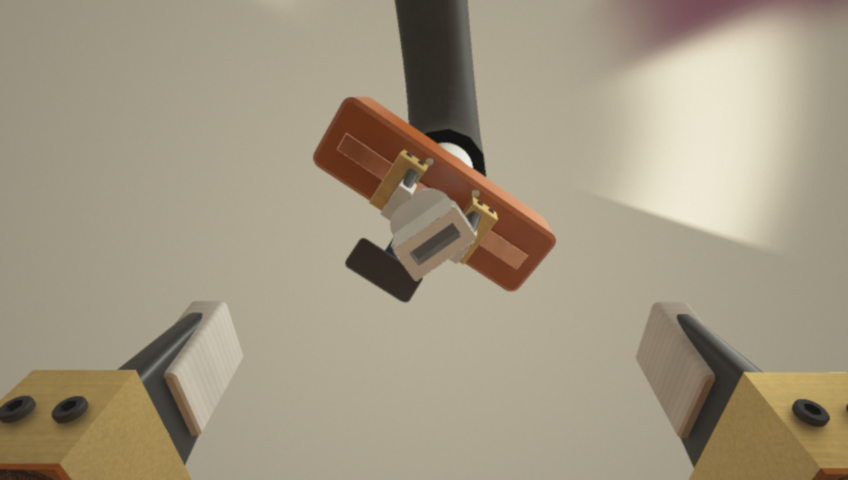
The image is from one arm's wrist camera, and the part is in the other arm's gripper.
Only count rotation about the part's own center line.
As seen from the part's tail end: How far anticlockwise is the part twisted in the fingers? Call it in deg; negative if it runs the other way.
21
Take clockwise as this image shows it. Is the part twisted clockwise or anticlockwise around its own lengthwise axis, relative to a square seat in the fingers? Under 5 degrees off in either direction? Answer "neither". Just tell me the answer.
clockwise
